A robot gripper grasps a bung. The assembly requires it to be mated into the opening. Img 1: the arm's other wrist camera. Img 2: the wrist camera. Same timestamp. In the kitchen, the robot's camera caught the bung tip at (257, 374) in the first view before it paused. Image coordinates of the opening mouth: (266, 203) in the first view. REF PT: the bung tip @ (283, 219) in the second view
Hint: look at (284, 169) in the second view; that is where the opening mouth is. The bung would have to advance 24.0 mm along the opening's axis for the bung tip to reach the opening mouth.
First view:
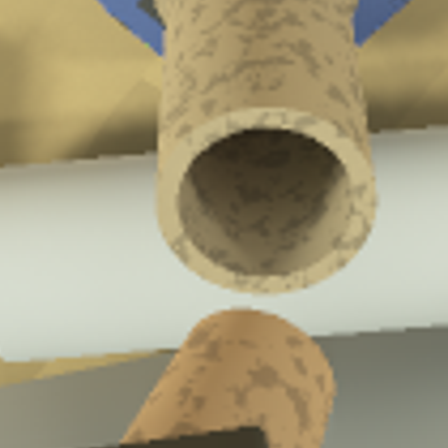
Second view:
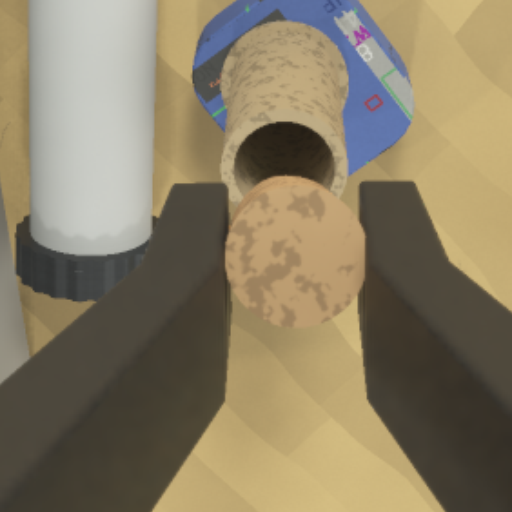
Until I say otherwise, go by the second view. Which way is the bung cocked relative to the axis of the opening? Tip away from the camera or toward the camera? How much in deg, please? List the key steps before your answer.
Tip at (283, 219)
30 mm back along its center line: (291, 242)
If it were straight, that would be at (283, 309)
The difference has a component of 62.8 px toward the camera
At about 6.98 px/mm, that's 62.8 / 6.98 = 9.0 mm
Its back end leans asin(9.0 / 30) = 17° that way, so its tip points away from the camera
Answer: away, 17°
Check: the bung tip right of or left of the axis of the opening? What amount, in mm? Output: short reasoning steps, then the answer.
Tip at (283, 219), opening at (284, 169)
Gap along the axis ≈ 24.0 mm
Pushed straight in, it lands at (283, 162)
Its miss has a component of 0.4 px left
Scale that way ≈ 6.03 px/mm
Offset = 0.4 / 6.03 = 0.1 mm
Answer: left, 0.1 mm
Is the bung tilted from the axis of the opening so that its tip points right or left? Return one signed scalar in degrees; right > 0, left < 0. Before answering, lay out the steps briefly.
Tip at (283, 219)
30 mm back along its center line: (291, 242)
If it were straight, that would be at (283, 309)
The difference has a component of 8.0 px right
At about 7.72 px/mm, that's 8.0 / 7.72 = 1.0 mm
Its back end leans asin(1.0 / 30) = 2° that way, so its tip points left
Answer: -2
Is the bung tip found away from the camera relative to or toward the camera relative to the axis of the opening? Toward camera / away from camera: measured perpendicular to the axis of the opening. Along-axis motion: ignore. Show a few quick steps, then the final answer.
The second view: tip at (283, 219), opening at (284, 169)
The first view: tip at (257, 374), opening at (266, 203)
Let g be the gap along the axis, d the offset away from the second view's camera, and s the offset to the right in the second view
s ≈ -0.1 mm
In the second view it looks 7.5 mm out along the axis: 0.36 g + 0.93 d = 7.5
In the first view it looks 13.7 mm out along the axis: 0.56 g - 0.1 d - 0.82 s = 13.7
Solving: g = 24.1 mm, d = -1.3 mm
Answer: toward
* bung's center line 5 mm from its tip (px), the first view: (239, 414)
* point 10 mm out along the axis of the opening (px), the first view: (268, 267)
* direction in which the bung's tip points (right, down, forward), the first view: [0.31, -0.41, 0.86]
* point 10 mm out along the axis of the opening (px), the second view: (284, 192)
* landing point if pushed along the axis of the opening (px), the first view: (252, 205)
